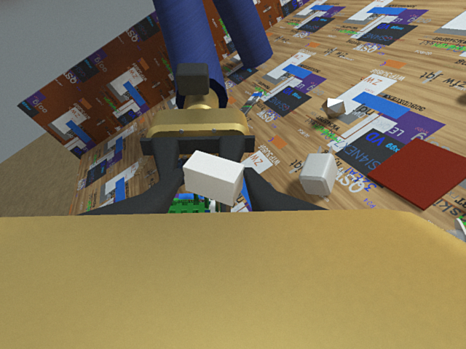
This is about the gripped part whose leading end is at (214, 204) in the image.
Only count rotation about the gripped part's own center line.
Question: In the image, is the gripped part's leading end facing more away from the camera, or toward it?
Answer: Away

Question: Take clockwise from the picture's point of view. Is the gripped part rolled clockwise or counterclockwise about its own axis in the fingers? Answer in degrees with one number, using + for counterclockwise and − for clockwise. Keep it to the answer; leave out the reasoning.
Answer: -25
